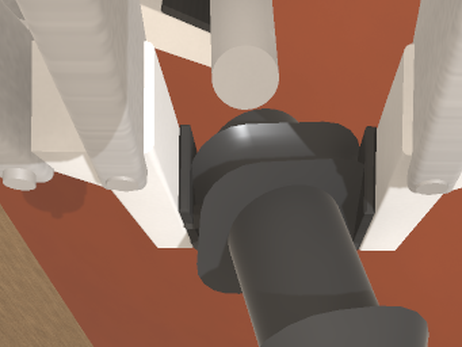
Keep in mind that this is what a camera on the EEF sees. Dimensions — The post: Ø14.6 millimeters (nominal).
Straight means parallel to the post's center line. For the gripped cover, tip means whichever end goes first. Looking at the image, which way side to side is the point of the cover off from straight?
Left
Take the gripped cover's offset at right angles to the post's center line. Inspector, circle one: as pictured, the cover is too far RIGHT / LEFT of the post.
Right
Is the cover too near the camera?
No
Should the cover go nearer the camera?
Yes
